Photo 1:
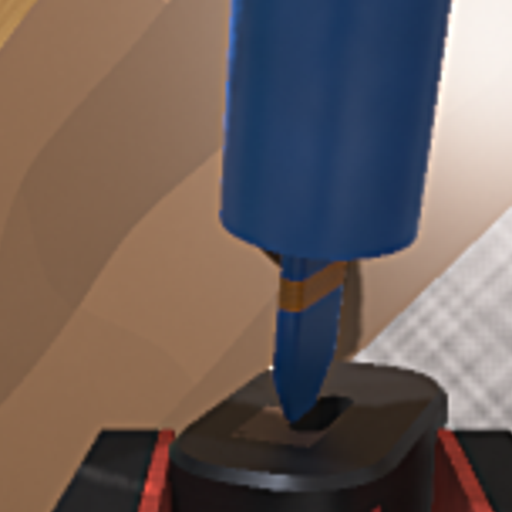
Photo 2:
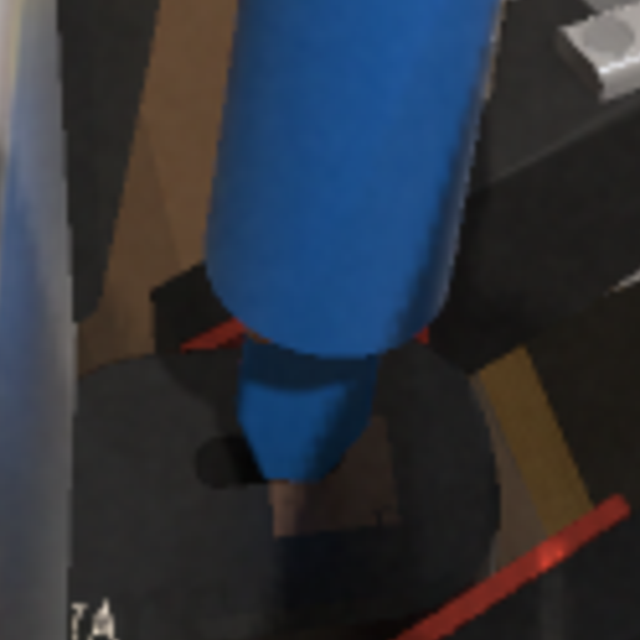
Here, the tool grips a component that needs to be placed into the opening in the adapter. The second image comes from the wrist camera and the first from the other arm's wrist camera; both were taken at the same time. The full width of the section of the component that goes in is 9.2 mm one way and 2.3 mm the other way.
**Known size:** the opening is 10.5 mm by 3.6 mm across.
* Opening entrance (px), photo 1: (322, 413)
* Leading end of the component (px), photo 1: (299, 411)
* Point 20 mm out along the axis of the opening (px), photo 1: (323, 189)
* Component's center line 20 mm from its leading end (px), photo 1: (321, 196)
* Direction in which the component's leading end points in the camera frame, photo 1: [-0.07, 0.86, 0.51]
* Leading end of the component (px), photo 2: (292, 473)
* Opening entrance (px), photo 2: (269, 456)
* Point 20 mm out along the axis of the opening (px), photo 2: (272, 250)
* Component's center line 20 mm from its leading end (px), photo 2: (331, 227)
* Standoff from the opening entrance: 0.4 mm
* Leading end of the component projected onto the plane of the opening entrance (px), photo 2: (291, 477)
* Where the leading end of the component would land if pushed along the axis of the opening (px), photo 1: (299, 416)
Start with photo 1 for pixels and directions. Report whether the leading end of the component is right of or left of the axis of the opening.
Left
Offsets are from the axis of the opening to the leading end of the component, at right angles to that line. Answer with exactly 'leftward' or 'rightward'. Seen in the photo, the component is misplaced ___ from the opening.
leftward
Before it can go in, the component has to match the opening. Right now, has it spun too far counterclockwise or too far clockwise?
clockwise
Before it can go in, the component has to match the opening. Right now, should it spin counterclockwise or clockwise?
counterclockwise
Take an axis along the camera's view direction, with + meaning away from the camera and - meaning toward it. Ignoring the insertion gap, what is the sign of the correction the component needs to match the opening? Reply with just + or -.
+
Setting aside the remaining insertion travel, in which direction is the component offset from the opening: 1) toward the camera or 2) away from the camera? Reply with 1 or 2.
1
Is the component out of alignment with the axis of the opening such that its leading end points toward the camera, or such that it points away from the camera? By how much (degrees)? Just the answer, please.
10 deg away
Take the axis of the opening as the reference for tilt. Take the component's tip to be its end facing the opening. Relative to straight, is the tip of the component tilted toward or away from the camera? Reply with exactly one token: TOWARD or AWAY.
AWAY
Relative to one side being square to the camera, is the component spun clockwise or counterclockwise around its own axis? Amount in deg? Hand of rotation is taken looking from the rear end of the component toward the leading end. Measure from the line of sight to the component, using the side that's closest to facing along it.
26 deg clockwise
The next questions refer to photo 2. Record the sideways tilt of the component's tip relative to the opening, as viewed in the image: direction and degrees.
Left, 7°
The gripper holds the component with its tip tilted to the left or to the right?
The tip is tilted to the left.
